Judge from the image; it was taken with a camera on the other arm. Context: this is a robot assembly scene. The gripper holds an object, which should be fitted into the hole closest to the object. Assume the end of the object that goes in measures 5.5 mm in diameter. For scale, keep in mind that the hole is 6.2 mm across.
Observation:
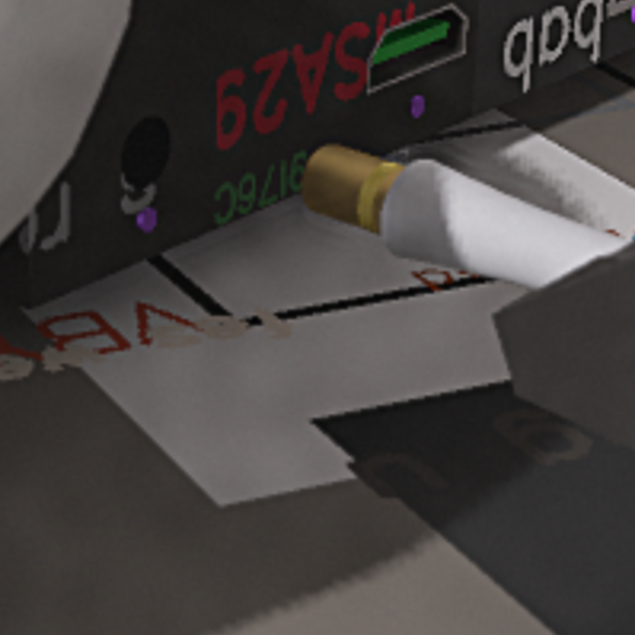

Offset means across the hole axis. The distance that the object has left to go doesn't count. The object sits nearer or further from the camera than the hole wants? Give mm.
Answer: Nearer, 1.7 mm.
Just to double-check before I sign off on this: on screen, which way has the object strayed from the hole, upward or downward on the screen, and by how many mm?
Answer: Upward, 2.3 mm
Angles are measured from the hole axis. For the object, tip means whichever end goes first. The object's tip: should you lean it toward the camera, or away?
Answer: toward
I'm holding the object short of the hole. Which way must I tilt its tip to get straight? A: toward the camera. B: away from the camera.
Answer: A
